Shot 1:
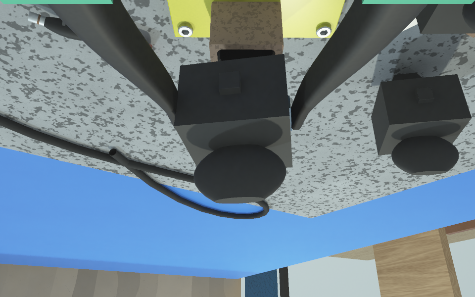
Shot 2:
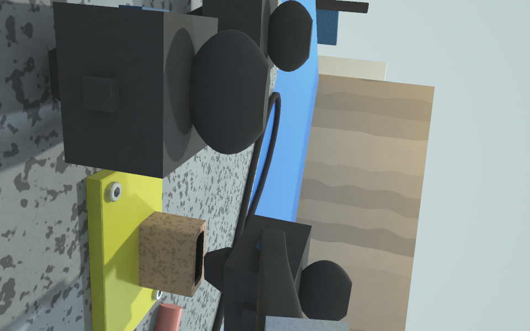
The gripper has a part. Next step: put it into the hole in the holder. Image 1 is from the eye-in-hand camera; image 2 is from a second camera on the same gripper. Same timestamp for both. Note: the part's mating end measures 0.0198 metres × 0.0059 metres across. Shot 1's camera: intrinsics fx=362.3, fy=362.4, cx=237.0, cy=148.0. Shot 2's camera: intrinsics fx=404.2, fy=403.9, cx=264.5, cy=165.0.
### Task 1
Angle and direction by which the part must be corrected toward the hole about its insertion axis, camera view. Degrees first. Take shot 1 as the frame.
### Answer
9° clockwise

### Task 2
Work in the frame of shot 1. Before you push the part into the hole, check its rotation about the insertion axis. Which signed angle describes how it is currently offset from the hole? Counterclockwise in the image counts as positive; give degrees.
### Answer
+9°
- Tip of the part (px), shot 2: (205, 265)
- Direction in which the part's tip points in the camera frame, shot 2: [-0.96, -0.16, 0.23]
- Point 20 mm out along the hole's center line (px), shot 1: (246, 99)
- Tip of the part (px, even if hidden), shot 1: (238, 62)

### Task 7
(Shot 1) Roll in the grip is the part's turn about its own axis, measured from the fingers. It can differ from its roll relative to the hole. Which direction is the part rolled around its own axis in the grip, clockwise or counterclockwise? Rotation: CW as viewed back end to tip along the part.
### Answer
Counterclockwise
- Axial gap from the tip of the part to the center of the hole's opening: 2.8 mm
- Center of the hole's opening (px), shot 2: (199, 258)

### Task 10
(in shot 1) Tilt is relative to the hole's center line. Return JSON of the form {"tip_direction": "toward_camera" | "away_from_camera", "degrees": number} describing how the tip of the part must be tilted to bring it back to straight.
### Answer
{"tip_direction": "toward_camera", "degrees": 3}
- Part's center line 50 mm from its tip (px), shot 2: (330, 295)
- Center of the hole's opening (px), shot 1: (246, 57)
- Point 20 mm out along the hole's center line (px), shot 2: (248, 268)
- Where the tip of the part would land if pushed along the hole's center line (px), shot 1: (238, 57)
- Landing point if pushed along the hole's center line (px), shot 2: (199, 264)

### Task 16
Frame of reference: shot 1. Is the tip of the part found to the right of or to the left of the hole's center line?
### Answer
Left

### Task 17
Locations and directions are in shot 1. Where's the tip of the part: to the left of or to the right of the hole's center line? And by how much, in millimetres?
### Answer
Left, 2.8 mm

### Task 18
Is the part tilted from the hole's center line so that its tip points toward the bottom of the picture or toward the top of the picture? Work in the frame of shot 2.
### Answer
Up

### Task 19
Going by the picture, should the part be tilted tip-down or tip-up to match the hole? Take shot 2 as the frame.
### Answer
tip-down
